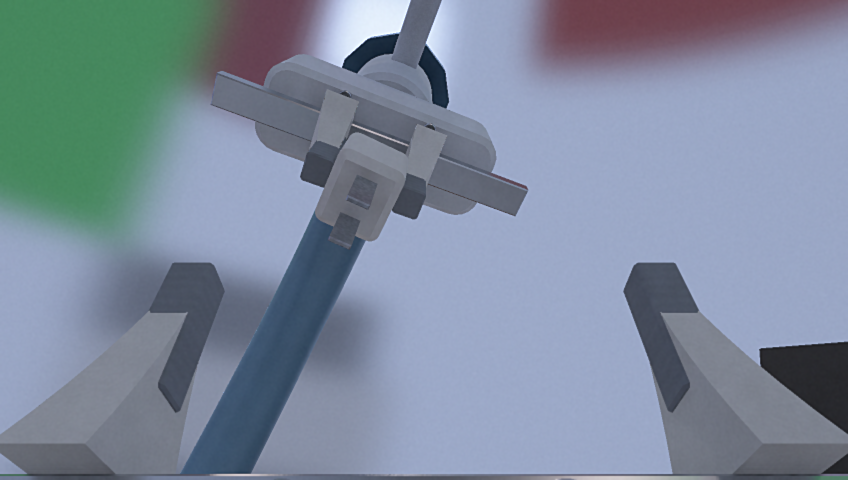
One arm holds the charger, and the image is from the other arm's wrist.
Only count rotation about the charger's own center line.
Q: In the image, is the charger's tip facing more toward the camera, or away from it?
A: Toward

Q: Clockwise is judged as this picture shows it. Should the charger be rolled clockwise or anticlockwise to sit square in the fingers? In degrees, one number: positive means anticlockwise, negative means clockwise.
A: 5
